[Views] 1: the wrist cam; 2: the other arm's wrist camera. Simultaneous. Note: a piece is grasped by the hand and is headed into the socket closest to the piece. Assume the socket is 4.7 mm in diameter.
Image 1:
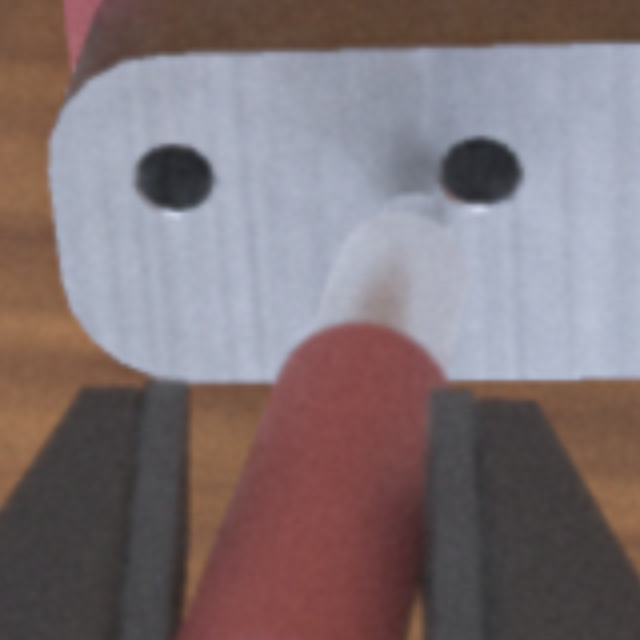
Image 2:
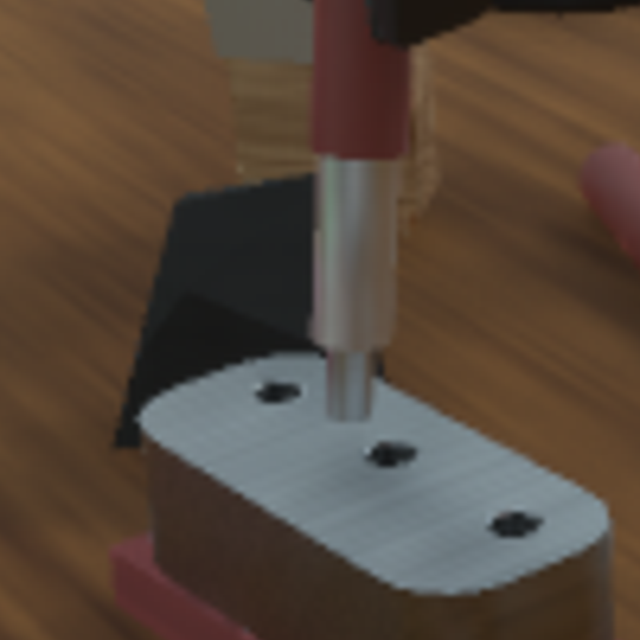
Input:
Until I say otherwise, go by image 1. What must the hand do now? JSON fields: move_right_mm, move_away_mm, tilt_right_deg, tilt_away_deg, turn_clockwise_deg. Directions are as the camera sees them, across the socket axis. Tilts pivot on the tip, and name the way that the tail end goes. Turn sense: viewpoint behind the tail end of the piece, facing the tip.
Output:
{"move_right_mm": 3.7, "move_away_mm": -2.1, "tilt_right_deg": 4, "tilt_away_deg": 10, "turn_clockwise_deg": 0}
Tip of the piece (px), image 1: (415, 227)
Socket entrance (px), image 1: (480, 174)
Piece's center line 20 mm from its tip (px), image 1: (375, 365)
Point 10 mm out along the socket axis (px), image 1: (478, 262)
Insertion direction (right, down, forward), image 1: [0.11, -0.43, 0.90]
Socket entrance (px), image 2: (390, 453)
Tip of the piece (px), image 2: (348, 416)
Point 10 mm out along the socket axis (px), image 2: (383, 355)
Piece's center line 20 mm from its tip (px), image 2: (357, 204)
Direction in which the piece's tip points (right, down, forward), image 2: [-0.05, 0.96, 0.27]
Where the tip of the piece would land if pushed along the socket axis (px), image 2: (350, 446)
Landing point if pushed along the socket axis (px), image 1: (417, 201)

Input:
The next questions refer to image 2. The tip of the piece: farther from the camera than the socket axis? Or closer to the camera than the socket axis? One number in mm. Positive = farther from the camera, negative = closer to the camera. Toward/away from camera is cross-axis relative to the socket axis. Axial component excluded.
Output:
2.2

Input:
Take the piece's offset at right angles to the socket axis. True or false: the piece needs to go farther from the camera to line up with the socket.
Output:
False
